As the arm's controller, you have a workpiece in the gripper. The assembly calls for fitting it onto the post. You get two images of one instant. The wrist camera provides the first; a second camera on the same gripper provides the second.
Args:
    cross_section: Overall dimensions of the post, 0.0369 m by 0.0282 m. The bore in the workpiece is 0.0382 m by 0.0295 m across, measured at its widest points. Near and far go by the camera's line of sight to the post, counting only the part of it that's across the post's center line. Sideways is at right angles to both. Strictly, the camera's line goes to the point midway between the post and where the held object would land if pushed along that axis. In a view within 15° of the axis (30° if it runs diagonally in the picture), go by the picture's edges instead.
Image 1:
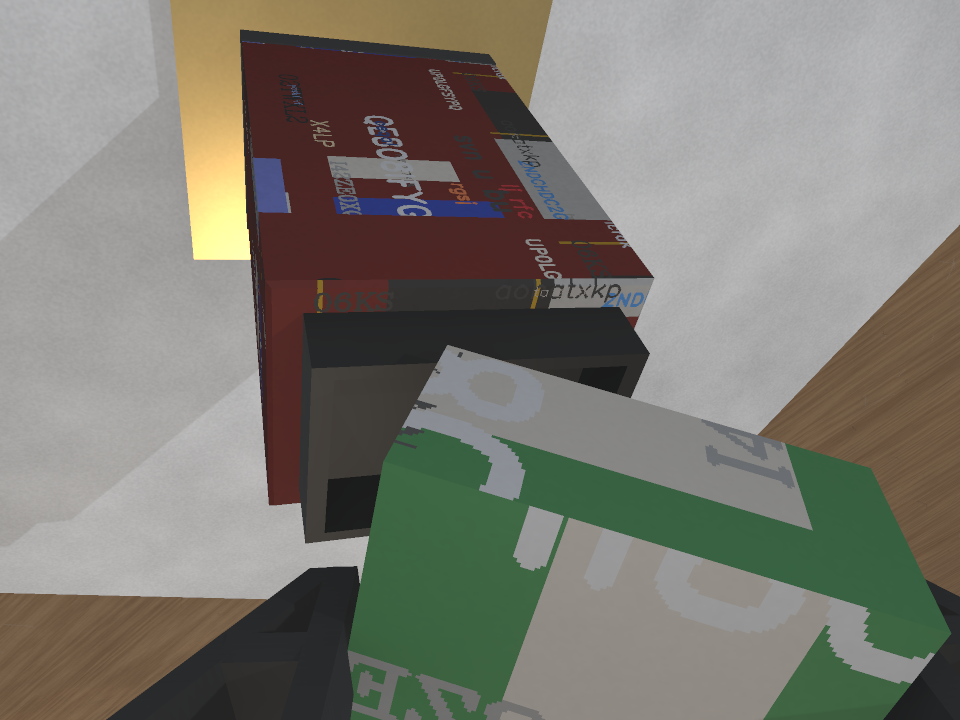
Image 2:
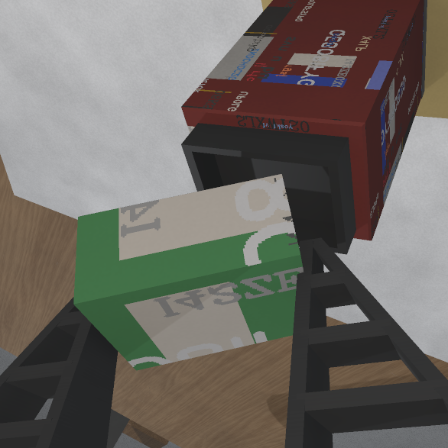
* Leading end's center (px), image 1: (604, 530)
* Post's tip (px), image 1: (471, 452)
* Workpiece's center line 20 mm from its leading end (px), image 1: (593, 687)
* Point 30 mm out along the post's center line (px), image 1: (558, 709)
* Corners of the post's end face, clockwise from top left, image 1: (311, 368), (650, 353), (582, 510), (305, 543)
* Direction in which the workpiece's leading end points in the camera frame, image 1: [0.19, -0.45, 0.87]
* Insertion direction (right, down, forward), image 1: [-0.27, -0.67, 0.70]
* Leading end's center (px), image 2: (200, 239)
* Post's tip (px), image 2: (266, 201)
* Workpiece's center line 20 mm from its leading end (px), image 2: (209, 317)
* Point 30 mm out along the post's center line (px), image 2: (211, 300)
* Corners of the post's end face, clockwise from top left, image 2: (181, 144), (337, 161), (346, 254), (211, 232)
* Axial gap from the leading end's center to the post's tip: 13.6 mm
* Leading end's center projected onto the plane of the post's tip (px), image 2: (225, 199)
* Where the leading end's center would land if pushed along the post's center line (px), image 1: (560, 437)

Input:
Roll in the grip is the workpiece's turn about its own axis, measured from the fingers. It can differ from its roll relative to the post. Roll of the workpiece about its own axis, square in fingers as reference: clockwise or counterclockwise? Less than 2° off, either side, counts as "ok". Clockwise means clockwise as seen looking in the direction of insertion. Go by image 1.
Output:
Clockwise

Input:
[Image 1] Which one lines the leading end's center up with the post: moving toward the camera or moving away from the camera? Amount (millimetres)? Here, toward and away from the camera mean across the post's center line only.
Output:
Toward, 3.7 mm

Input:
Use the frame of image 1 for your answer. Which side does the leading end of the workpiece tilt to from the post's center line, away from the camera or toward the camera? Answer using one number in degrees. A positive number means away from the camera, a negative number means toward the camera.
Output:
24

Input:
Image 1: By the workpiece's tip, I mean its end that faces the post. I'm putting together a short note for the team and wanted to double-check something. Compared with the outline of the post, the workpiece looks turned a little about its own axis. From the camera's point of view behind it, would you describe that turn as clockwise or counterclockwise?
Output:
Clockwise

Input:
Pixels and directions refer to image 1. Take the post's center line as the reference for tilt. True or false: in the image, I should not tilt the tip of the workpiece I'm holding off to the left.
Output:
False

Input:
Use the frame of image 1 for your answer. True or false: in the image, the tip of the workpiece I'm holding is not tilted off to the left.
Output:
True

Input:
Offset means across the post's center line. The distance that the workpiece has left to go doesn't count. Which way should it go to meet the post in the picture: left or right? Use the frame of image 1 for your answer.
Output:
Left
